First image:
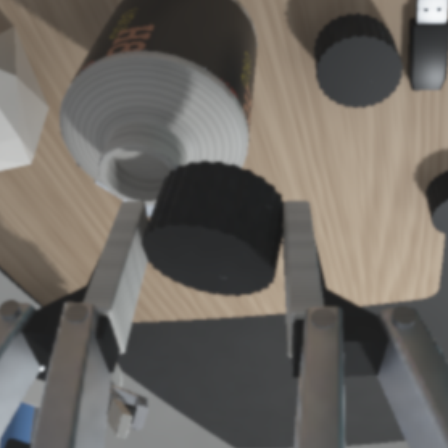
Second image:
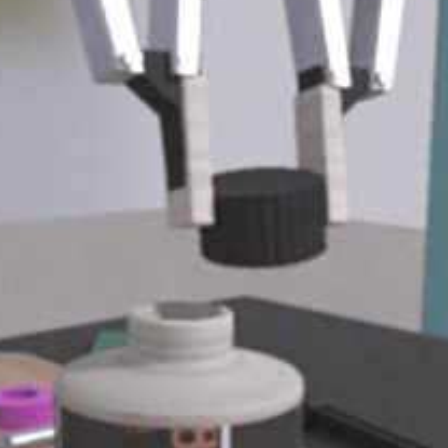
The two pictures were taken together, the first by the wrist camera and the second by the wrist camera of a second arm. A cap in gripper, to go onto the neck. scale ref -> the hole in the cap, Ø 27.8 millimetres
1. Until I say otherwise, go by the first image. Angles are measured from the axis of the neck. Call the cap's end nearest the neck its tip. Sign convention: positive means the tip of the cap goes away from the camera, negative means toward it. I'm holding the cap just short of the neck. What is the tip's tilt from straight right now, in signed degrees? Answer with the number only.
-6
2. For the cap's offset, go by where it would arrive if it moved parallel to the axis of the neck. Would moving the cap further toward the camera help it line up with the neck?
No
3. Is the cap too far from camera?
No
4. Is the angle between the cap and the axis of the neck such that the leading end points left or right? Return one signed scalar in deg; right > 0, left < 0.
+6
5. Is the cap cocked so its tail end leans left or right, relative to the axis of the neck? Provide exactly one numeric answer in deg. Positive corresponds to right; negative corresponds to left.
-6
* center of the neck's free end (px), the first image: (139, 177)
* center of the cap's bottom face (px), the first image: (223, 203)
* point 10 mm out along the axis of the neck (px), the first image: (132, 203)
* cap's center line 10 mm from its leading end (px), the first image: (214, 235)
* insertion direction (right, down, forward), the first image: [0.04, -0.76, 0.64]
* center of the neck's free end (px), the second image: (180, 311)
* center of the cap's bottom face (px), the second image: (263, 249)
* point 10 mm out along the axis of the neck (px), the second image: (181, 271)
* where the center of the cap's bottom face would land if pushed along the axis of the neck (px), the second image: (262, 299)
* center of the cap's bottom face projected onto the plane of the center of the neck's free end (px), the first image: (228, 167)
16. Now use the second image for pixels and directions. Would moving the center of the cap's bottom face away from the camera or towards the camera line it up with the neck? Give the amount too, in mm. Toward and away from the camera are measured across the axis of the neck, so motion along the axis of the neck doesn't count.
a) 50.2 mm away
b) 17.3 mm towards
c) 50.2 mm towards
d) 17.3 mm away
b
